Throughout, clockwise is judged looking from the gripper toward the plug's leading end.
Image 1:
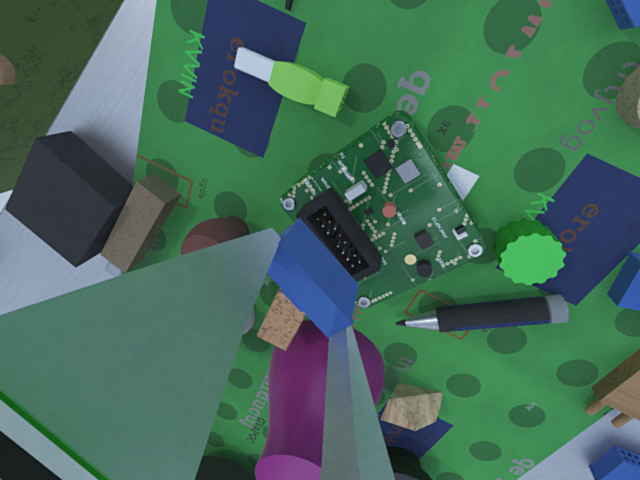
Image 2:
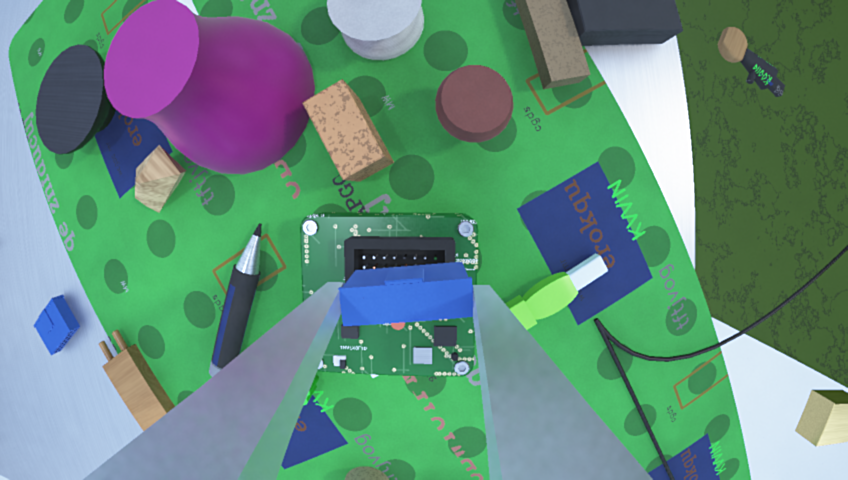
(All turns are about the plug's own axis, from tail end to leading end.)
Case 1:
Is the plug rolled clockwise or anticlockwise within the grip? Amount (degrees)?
5° anticlockwise
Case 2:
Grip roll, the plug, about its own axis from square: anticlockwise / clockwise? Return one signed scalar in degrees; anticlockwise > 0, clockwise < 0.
+5
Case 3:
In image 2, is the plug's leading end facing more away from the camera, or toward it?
Away
